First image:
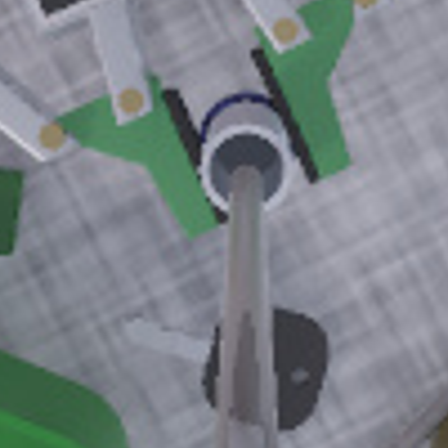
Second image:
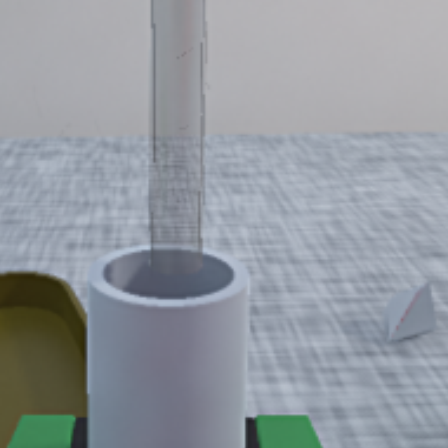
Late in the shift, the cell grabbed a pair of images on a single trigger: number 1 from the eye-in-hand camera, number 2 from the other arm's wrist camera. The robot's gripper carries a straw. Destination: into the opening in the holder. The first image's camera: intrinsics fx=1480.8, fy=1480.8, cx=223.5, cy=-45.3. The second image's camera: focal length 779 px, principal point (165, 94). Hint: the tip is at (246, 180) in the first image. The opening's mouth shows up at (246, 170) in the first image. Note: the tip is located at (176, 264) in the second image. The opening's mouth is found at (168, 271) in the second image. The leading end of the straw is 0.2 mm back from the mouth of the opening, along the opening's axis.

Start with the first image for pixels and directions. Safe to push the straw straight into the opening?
Yes. It's lined up and straight, so push it straight in.
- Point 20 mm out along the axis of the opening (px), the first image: (245, 192)
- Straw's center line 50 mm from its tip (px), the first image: (246, 248)
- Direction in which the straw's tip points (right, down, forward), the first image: [0.01, -0.02, 1.00]
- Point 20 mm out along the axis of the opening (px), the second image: (171, 52)
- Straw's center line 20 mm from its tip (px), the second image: (178, 48)
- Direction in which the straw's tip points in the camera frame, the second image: [-0.01, 0.99, 0.15]
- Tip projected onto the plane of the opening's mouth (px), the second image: (175, 266)
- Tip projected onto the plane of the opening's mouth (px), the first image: (246, 180)
